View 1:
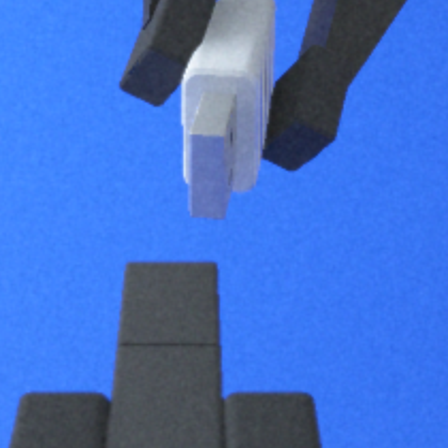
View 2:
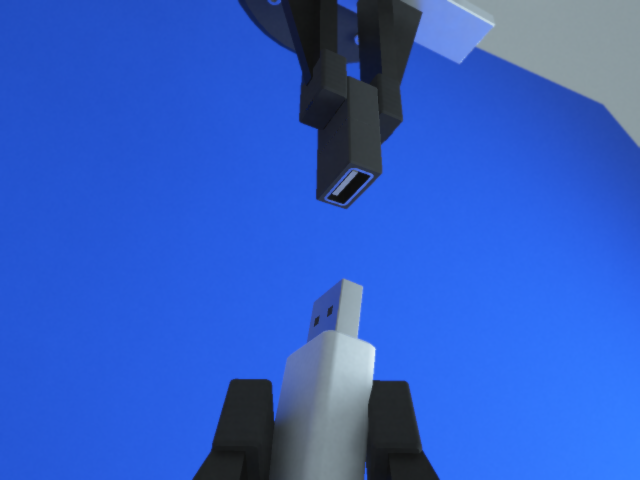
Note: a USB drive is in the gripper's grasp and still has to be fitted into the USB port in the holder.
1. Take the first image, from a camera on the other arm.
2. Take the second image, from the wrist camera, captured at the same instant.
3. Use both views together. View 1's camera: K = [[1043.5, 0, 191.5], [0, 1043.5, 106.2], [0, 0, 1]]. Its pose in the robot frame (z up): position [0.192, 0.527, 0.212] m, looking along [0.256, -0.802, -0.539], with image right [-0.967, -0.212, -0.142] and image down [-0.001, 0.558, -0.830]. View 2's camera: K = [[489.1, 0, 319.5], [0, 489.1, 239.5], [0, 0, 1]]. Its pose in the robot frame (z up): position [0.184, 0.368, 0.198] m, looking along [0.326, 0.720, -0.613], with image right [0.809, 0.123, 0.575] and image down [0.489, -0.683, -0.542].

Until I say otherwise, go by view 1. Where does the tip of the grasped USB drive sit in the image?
(206, 177)
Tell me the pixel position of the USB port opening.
(172, 329)
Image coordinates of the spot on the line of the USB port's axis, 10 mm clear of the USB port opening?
(173, 272)
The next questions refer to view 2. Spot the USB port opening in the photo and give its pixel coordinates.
(348, 187)
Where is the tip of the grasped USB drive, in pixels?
(337, 293)
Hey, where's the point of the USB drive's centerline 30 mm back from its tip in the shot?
(313, 458)
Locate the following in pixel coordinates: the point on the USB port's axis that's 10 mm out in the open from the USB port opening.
(348, 223)
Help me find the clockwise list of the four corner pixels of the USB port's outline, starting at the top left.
(352, 169), (371, 175), (344, 204), (326, 198)
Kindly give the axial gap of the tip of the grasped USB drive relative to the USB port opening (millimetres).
28 mm
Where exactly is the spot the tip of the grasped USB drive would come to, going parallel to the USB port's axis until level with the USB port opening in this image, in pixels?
(337, 178)
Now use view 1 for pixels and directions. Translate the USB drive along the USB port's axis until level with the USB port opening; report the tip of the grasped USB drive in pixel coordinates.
(210, 315)
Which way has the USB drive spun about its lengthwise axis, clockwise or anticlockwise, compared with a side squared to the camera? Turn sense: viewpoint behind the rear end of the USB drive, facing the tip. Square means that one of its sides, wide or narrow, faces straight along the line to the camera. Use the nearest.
clockwise
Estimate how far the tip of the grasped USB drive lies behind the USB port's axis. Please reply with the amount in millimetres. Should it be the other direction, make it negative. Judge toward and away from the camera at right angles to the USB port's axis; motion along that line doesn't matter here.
-2
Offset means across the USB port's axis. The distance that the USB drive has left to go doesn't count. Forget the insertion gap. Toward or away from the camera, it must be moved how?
Away from the camera
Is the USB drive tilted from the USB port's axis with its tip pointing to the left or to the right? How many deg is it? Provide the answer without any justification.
left, 8.7 degrees
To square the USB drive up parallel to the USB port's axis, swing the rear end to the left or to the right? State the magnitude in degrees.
left, 8.7 degrees
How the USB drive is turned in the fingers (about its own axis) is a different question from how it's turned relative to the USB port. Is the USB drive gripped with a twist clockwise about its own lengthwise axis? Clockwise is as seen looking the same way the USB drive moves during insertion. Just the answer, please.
yes
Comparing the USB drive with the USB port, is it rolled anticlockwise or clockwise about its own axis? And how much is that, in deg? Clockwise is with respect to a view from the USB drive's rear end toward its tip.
clockwise, 0.3 degrees
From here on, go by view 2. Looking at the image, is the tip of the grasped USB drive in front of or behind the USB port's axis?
in front
